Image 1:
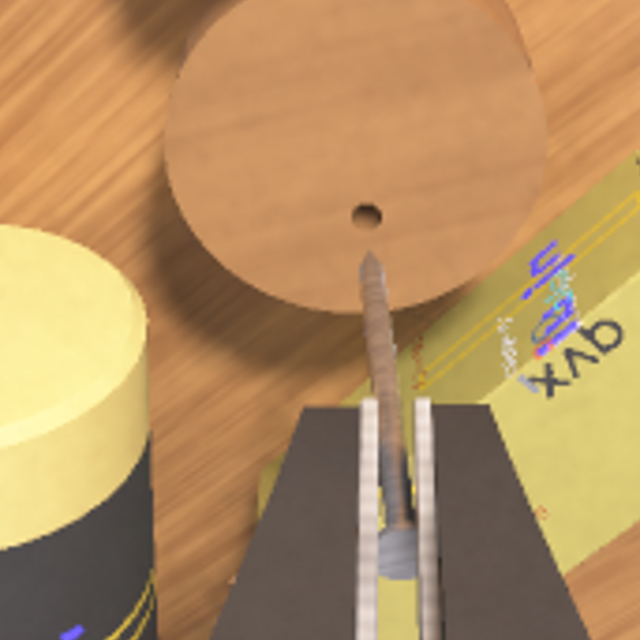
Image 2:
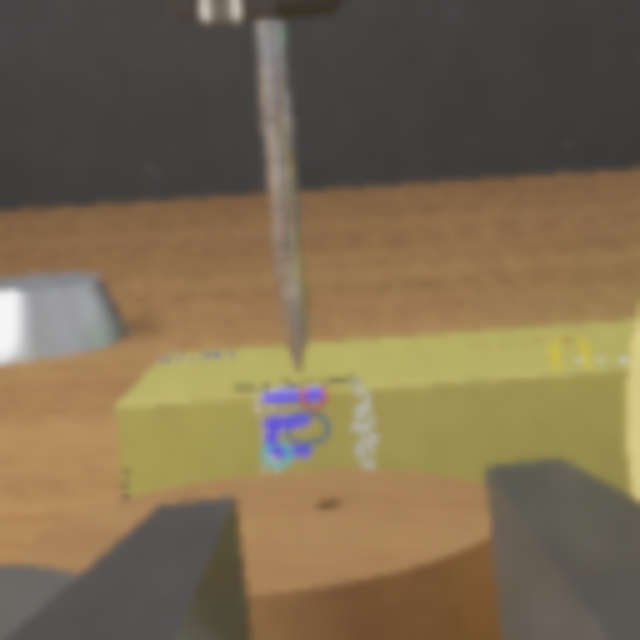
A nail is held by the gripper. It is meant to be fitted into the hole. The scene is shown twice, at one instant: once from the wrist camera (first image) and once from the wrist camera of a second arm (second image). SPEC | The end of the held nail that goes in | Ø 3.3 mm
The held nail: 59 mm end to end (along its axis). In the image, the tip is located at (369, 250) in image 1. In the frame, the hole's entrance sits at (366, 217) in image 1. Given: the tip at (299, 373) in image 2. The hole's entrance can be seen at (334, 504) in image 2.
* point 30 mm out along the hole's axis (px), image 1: (369, 328)
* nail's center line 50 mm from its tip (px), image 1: (397, 496)
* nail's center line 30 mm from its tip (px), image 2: (276, 114)
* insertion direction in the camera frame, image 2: [0.07, 0.99, 0.08]
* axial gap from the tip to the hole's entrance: 0.0162 m
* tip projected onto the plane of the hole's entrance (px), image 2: (310, 510)
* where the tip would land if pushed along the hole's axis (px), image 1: (367, 195)
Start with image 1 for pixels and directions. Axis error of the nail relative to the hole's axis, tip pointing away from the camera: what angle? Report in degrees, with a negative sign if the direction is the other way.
-1.7
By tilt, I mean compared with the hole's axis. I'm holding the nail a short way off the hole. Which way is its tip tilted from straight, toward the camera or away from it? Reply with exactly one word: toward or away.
toward
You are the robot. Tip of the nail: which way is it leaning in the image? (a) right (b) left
b
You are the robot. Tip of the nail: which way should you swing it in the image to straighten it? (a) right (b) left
a
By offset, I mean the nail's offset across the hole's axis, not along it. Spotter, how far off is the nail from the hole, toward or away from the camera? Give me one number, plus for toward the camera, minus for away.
+3.5 mm
